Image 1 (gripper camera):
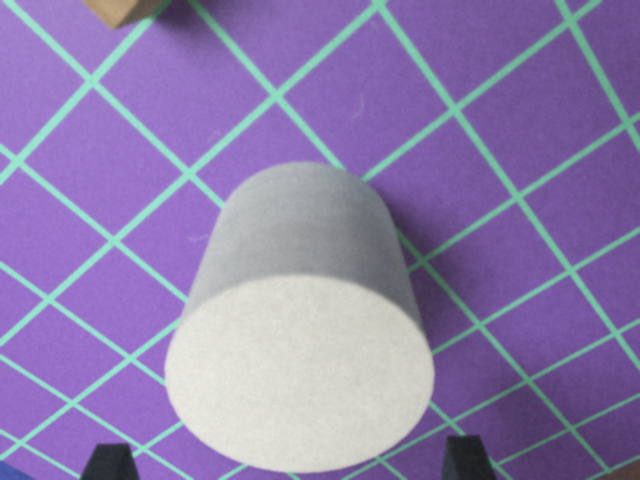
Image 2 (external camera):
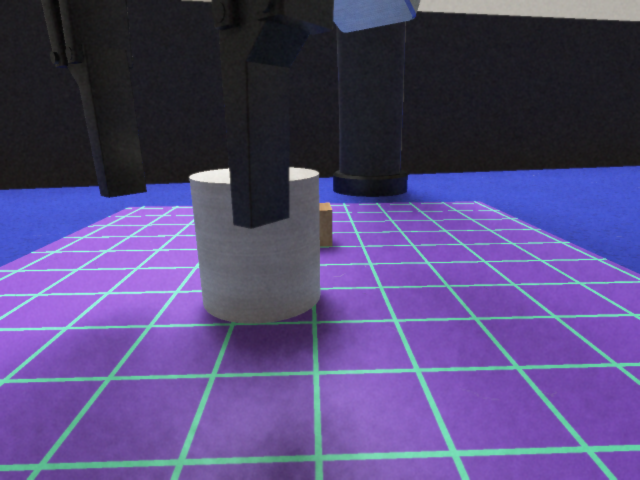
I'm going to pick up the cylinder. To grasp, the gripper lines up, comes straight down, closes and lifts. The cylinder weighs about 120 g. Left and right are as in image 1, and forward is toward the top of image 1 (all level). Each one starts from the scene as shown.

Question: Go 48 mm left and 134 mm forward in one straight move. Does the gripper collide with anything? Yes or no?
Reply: Yes

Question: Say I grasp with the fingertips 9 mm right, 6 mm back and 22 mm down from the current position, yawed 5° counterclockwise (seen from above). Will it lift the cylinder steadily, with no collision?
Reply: No.

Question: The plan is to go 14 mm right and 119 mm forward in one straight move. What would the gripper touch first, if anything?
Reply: Nothing

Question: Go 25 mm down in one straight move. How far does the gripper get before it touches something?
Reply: All the way

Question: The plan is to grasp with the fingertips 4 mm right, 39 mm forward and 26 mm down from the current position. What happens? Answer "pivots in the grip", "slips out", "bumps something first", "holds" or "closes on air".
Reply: holds

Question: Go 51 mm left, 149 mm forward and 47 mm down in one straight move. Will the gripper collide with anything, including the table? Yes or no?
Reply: Yes

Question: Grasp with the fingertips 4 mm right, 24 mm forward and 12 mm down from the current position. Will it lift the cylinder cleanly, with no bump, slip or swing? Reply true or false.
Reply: true

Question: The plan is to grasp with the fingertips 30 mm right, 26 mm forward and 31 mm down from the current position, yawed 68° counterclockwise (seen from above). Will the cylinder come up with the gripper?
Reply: No.

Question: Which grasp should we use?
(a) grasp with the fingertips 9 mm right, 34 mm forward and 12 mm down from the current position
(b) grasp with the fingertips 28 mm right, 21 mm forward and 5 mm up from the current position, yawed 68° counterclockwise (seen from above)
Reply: (a)

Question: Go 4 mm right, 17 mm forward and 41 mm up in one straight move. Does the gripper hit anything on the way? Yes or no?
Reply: No

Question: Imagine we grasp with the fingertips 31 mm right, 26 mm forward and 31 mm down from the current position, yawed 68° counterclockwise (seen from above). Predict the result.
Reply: It slips out as the fingers close.

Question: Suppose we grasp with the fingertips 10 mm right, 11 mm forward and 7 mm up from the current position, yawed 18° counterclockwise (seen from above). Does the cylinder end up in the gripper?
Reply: No.

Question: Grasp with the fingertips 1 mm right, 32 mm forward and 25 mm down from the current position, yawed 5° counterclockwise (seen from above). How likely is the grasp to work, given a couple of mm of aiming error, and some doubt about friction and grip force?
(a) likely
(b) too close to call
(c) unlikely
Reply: a

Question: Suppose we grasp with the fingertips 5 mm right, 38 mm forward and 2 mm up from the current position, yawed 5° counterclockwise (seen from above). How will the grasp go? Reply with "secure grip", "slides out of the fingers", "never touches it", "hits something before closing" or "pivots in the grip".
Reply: secure grip

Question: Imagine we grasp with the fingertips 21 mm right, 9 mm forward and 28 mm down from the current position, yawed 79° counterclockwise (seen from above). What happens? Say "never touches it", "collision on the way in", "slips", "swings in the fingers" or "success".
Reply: collision on the way in

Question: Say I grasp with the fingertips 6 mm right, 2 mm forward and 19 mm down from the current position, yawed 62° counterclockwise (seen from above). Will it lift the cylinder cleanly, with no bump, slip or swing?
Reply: No
